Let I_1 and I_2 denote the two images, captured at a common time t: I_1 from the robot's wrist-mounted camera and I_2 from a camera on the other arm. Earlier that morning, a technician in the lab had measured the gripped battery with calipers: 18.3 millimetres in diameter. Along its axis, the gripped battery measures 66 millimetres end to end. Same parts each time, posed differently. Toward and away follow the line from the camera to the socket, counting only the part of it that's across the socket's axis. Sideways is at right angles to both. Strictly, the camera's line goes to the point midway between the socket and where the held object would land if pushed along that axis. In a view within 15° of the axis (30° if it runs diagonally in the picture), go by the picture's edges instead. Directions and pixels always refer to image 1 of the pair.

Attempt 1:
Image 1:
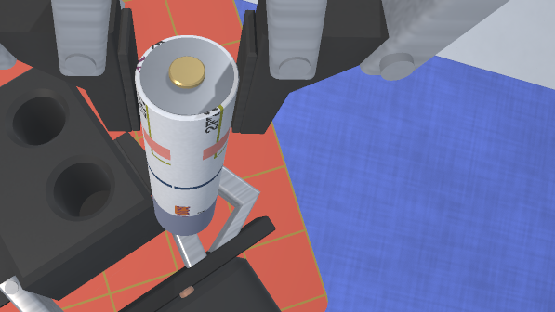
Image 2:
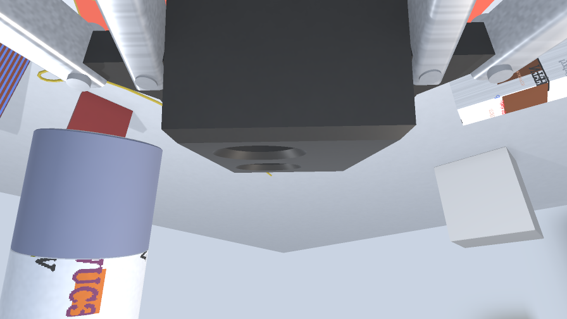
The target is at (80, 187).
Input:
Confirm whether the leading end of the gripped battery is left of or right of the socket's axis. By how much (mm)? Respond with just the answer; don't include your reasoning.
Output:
24.6 mm right
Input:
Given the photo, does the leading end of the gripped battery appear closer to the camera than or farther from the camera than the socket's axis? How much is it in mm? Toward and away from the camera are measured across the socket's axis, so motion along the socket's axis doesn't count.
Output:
24.3 mm closer
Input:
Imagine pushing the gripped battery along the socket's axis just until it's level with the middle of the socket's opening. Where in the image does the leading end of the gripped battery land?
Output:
(184, 208)

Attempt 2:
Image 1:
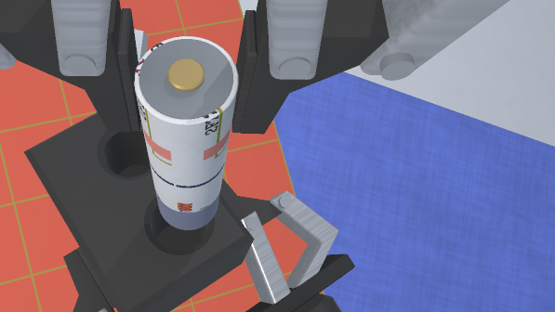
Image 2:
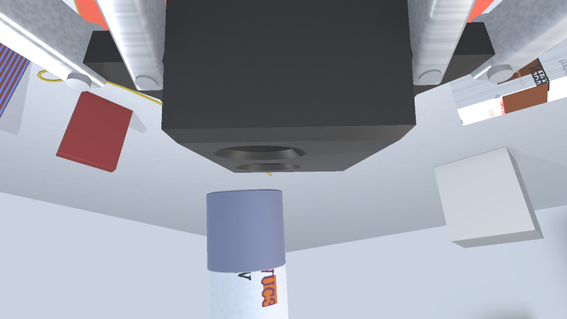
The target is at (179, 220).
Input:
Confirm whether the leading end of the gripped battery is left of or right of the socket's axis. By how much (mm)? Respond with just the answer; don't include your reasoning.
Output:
2.7 mm right
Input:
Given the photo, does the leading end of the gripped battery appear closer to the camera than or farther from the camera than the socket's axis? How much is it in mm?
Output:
3.0 mm farther
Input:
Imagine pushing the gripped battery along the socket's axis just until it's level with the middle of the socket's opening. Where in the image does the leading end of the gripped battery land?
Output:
(187, 212)

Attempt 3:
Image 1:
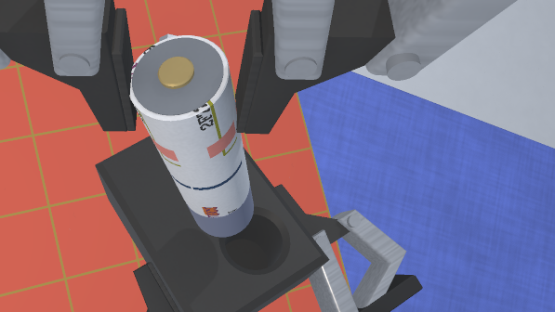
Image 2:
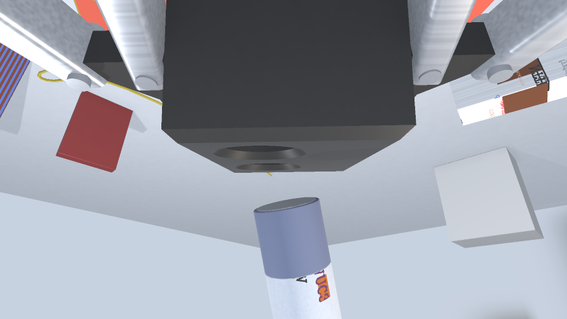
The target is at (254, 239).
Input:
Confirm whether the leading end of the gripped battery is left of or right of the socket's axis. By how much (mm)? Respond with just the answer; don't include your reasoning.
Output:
12.3 mm left
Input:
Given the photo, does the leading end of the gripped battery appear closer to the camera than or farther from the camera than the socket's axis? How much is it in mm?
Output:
1.6 mm farther
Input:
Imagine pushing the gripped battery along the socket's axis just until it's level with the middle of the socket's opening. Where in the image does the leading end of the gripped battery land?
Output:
(220, 221)

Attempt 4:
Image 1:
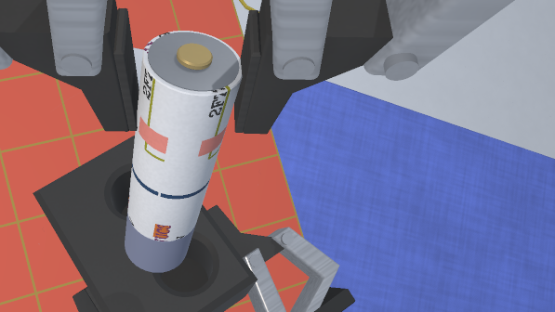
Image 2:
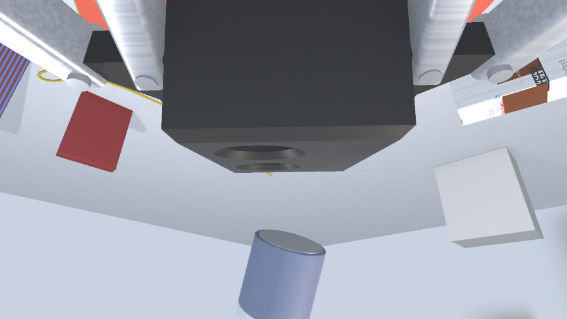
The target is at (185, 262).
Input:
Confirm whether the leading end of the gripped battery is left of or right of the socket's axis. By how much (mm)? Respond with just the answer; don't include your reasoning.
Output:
8.5 mm left
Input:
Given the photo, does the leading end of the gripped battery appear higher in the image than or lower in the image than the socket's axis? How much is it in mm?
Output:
0.1 mm lower
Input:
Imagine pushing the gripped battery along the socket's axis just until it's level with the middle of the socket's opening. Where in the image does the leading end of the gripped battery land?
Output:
(159, 262)

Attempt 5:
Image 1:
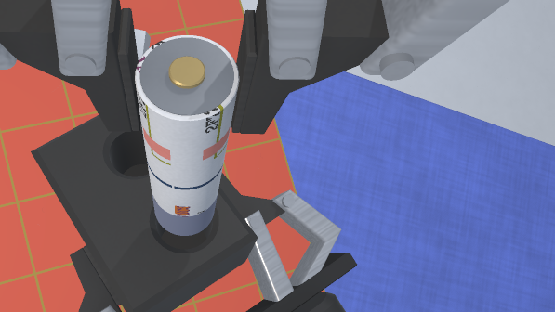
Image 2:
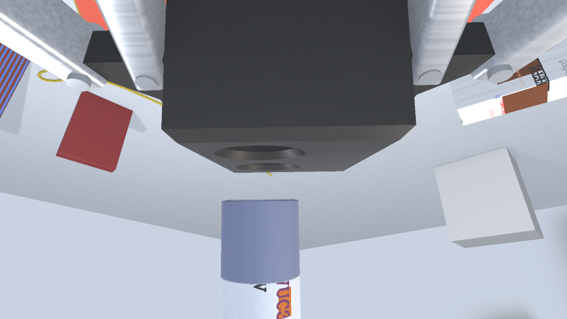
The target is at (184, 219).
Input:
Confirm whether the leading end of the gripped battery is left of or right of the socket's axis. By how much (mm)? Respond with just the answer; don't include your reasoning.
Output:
0.0 mm
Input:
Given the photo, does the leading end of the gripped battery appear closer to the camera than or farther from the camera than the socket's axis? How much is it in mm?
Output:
0.0 mm
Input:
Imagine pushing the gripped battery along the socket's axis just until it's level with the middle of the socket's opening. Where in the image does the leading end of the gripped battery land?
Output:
(184, 219)
